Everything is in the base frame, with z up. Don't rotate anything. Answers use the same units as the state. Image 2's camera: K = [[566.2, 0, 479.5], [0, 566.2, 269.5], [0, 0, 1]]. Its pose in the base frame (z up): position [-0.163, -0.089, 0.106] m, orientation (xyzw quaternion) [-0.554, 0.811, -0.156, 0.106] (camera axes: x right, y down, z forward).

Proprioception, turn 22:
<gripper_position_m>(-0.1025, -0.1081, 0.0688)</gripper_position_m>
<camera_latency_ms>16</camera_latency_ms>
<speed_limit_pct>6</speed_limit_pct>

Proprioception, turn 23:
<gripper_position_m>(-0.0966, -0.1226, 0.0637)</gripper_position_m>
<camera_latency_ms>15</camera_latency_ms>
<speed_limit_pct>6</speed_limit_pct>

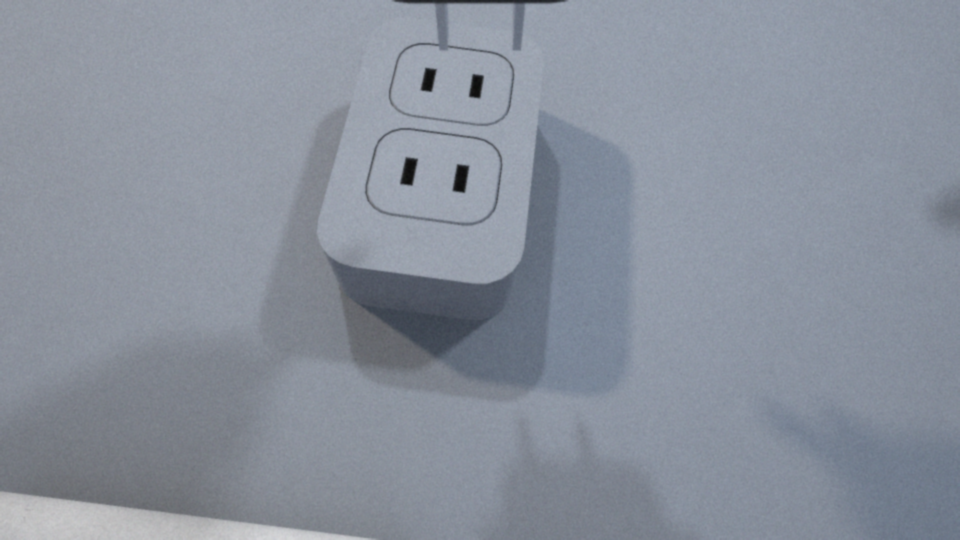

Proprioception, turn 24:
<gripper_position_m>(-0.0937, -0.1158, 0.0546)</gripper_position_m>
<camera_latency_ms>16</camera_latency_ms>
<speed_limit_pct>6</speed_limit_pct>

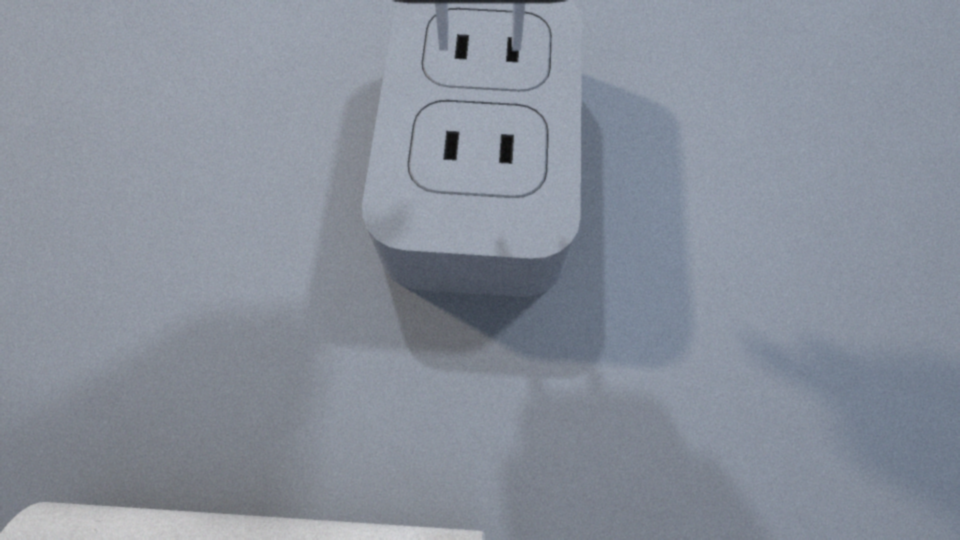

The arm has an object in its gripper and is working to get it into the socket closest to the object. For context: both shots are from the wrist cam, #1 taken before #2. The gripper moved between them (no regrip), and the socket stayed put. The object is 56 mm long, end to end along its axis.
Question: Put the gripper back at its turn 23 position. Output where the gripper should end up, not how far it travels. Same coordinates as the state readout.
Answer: (-0.0966, -0.1226, 0.0637)

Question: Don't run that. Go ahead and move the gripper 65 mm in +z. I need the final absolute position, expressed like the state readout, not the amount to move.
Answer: (-0.0937, -0.1158, 0.1196)
